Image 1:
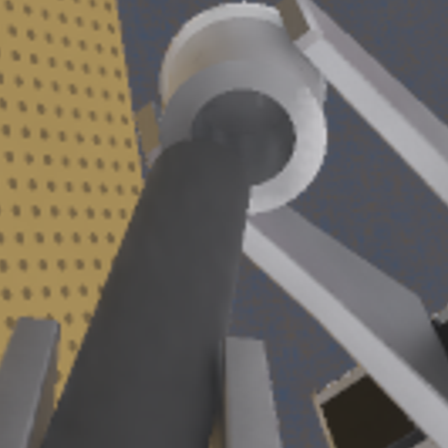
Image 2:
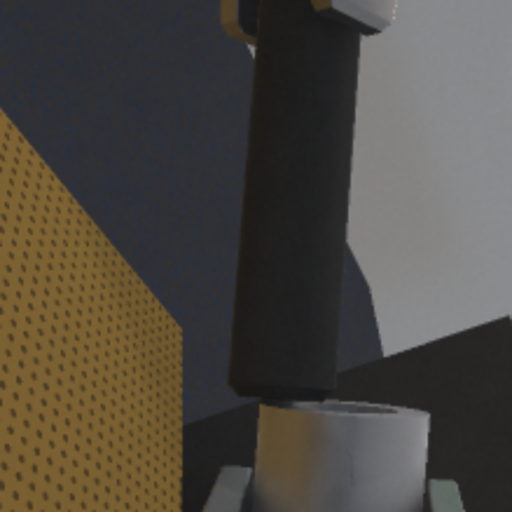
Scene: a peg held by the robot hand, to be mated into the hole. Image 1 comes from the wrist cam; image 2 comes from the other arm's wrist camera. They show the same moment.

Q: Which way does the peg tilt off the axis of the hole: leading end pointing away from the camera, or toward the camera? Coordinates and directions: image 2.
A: Toward
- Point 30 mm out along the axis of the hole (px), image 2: (359, 233)
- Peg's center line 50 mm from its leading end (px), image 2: (303, 113)
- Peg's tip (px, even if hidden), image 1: (200, 183)
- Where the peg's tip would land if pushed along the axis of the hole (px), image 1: (200, 181)
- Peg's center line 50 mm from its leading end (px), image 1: (163, 317)
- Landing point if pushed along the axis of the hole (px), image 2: (280, 403)
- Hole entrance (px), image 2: (345, 407)
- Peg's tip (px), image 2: (281, 399)
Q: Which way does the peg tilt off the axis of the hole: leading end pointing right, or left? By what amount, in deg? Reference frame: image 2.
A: 0°
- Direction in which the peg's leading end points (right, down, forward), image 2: [-0.06, 0.99, -0.10]
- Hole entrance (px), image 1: (242, 139)
